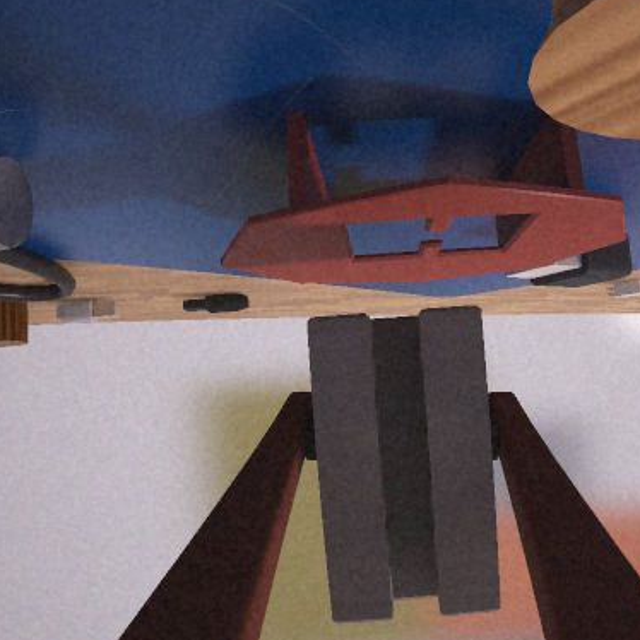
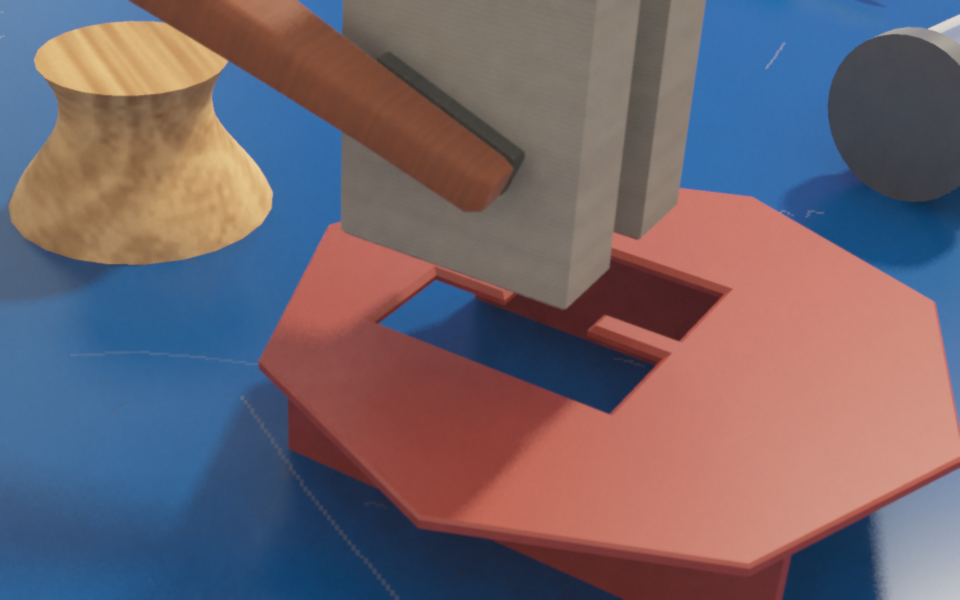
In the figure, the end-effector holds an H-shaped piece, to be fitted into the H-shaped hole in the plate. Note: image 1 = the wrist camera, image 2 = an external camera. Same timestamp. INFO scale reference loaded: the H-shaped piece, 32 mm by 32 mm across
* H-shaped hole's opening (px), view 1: (434, 240)
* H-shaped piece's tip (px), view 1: (394, 318)
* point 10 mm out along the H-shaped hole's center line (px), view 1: (438, 285)
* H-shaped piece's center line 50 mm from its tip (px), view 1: (412, 555)
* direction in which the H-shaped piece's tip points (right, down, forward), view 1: [-0.07, -1.00, 0.05]
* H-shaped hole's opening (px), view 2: (554, 303)
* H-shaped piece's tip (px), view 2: (513, 222)
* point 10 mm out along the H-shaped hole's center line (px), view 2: (560, 241)
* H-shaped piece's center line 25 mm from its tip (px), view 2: (527, 41)
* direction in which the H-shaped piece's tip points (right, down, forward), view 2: [-0.05, 0.85, 0.53]
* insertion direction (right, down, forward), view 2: [-0.05, 0.85, 0.53]
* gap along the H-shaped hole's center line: 17 mm
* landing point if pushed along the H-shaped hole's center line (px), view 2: (505, 329)
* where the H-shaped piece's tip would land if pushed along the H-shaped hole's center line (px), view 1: (388, 241)
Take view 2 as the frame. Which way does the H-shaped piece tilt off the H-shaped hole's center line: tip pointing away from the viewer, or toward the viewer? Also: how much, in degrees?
0.0°
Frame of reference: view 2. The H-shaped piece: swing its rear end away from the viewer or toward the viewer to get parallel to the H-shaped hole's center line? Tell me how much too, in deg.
0.0°
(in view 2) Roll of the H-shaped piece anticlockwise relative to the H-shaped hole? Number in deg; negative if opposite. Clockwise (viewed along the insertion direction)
1.1
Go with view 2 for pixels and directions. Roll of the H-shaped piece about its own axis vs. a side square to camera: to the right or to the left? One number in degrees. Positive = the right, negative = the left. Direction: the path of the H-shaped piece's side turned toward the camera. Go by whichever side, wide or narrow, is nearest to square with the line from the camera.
-27.3
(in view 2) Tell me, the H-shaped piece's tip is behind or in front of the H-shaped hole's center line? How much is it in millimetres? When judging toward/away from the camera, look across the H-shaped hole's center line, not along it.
in front, 8 mm
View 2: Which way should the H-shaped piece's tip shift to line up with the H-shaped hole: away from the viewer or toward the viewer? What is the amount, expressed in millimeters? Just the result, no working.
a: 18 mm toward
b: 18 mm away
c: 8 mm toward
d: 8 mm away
d
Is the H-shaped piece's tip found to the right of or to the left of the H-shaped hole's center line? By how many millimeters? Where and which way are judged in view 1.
left, 10 mm
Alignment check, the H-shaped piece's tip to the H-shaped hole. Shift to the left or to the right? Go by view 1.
right
